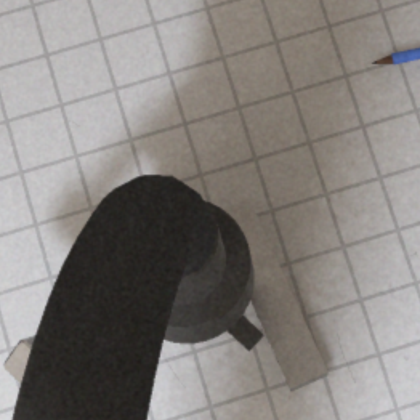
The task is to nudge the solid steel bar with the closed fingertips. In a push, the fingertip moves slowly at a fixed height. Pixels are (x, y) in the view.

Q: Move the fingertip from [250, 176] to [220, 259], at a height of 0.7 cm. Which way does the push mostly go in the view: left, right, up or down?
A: down

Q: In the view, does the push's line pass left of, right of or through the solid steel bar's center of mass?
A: Left of it

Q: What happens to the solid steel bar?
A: It slides, and turns counterclockwise by about 25° (seen from above).
